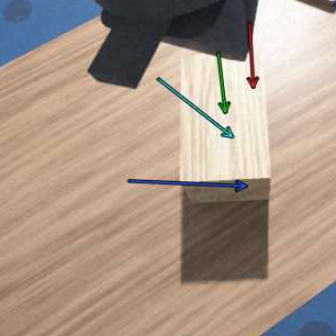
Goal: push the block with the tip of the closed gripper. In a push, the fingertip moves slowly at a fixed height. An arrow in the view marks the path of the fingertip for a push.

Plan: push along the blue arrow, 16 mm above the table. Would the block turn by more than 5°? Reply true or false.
true

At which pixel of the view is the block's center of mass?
(226, 129)
